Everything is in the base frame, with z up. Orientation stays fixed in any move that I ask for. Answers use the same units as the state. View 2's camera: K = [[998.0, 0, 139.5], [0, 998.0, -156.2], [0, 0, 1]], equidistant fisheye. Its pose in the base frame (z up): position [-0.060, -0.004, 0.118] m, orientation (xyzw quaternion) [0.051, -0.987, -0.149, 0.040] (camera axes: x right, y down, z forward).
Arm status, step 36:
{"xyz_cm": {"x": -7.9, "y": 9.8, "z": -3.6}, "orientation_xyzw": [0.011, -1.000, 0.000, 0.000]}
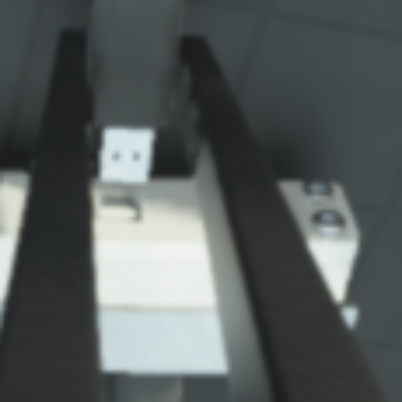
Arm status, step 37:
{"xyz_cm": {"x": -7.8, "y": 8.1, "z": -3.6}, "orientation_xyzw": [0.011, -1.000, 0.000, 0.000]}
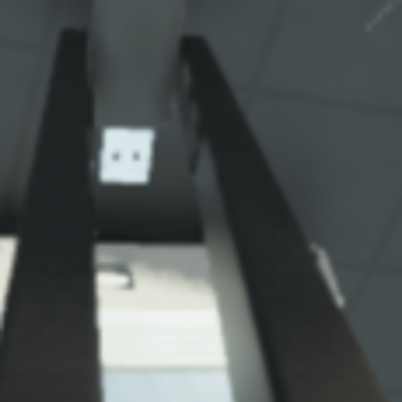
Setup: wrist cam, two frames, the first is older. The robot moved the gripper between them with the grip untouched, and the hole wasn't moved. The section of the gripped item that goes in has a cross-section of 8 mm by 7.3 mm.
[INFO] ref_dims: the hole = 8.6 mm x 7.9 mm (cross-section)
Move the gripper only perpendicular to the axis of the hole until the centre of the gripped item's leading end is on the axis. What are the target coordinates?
{"x": -7.8, "y": 8.1, "z": -3.6}
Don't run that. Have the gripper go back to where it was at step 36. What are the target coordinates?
{"x": -7.9, "y": 9.8, "z": -3.6}
